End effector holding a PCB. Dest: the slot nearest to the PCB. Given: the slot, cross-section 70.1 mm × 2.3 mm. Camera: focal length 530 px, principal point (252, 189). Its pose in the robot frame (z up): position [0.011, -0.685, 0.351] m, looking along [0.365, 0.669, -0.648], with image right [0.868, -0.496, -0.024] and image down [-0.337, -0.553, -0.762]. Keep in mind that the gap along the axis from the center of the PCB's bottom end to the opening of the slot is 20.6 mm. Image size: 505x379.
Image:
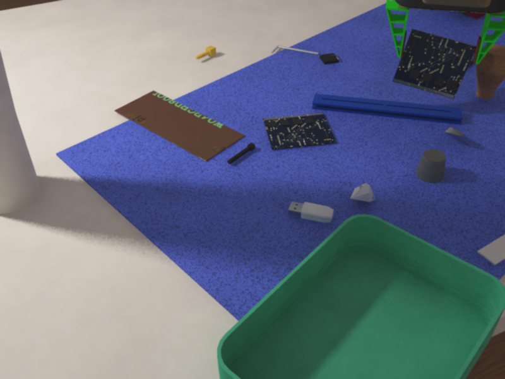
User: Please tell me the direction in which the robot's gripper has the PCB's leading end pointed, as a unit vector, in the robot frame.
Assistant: [-0.27, 0.00, -0.96]
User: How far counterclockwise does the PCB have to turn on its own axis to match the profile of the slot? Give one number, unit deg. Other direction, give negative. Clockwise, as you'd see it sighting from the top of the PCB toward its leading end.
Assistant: 0
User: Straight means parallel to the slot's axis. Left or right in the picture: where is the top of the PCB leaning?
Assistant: Right
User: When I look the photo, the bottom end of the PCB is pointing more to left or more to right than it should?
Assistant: left
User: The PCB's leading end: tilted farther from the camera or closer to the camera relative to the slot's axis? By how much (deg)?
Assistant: 12 deg closer
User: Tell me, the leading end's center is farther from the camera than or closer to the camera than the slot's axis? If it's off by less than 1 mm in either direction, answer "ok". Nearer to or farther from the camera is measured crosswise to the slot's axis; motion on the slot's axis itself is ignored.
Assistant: Farther
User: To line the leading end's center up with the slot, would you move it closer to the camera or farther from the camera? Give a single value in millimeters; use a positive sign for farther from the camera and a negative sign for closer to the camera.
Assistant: -5
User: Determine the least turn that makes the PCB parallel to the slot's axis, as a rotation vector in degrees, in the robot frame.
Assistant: [0, -16, 0]
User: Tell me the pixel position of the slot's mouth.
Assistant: (418, 108)
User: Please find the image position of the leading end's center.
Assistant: (422, 90)
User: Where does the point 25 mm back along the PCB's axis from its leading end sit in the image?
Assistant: (431, 68)
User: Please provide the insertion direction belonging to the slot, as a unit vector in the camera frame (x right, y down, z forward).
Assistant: [0.02, 0.76, 0.65]
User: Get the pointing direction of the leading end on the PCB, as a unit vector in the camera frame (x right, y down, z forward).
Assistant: [-0.21, 0.83, 0.52]
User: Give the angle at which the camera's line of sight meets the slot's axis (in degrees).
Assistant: 59
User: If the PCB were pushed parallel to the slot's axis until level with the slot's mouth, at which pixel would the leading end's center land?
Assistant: (419, 106)
